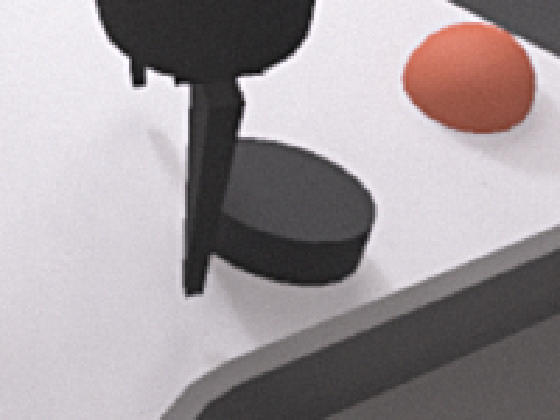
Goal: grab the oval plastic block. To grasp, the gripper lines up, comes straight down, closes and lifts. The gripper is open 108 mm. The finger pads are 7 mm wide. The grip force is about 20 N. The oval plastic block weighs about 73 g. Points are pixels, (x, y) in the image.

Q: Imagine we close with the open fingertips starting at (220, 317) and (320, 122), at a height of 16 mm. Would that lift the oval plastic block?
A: Yes
